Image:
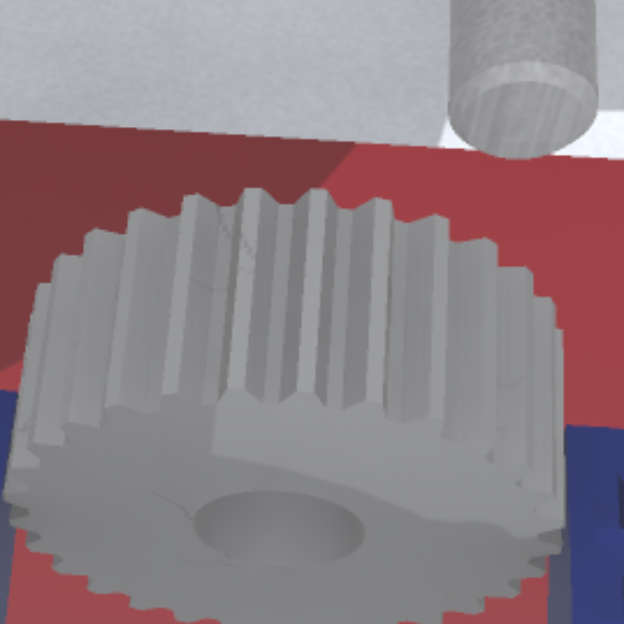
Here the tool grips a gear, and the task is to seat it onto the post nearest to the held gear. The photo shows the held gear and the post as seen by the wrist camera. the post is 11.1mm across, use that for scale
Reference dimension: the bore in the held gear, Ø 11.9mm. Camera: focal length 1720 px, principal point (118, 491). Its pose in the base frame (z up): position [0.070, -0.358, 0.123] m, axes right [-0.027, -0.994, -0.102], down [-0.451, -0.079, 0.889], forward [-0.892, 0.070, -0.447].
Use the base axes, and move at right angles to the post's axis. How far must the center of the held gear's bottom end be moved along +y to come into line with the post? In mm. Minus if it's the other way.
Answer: -16.2
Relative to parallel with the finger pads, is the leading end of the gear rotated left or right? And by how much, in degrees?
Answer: 0 degrees
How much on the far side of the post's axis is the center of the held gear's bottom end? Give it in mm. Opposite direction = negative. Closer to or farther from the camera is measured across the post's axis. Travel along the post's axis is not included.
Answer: 0.5
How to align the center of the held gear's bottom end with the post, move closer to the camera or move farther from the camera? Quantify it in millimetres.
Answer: 0.5 mm closer
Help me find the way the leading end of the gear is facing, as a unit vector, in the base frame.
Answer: [0.00, 0.00, -1.00]
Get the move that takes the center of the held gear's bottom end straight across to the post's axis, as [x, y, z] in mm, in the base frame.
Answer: [2.2, -16.2, 0.0]
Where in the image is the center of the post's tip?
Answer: (522, 121)
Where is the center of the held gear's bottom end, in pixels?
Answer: (291, 348)
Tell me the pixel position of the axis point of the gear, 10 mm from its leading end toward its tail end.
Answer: (282, 470)
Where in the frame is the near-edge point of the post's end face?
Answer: (527, 81)
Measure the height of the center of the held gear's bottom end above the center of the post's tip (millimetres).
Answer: 20.2
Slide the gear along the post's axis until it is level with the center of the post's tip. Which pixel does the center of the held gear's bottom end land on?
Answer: (306, 126)
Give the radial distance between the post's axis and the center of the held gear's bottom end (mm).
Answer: 16.3
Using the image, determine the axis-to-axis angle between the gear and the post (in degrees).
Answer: 0
